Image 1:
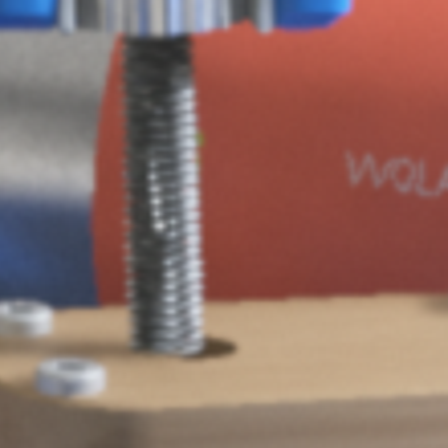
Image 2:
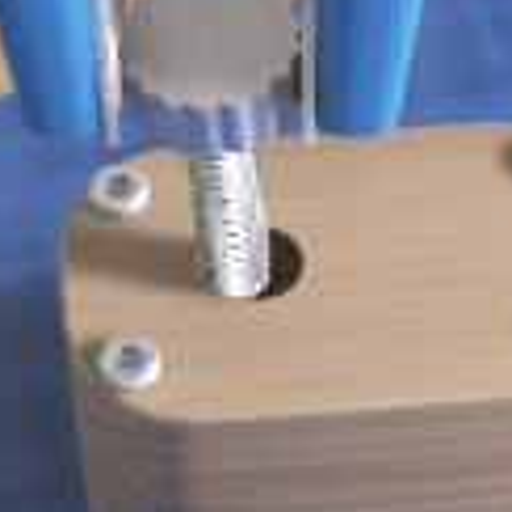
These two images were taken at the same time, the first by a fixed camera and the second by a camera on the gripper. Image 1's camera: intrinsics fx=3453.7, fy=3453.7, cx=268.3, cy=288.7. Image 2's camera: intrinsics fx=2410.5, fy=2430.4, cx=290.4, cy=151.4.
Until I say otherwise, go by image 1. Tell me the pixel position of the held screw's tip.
(165, 348)

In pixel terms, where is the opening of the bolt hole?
(190, 347)

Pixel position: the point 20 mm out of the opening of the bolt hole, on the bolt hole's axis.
(195, 96)

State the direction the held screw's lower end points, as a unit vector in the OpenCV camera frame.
[0.02, 0.97, 0.23]

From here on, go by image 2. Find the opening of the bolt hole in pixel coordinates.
(260, 262)

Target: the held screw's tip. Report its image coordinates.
(235, 272)

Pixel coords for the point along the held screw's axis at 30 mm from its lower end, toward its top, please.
(211, 50)

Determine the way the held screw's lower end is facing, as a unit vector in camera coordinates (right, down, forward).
[0.05, 0.60, 0.80]

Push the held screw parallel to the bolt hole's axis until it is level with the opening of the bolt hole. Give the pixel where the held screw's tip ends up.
(235, 273)

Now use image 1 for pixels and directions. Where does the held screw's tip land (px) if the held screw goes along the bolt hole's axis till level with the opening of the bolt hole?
(165, 351)

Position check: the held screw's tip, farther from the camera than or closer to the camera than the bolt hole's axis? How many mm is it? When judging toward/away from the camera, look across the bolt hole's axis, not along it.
Closer, 1.5 mm

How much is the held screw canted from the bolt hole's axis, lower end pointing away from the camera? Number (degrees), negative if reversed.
0

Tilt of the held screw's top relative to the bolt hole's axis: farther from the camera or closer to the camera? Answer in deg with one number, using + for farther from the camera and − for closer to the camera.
0
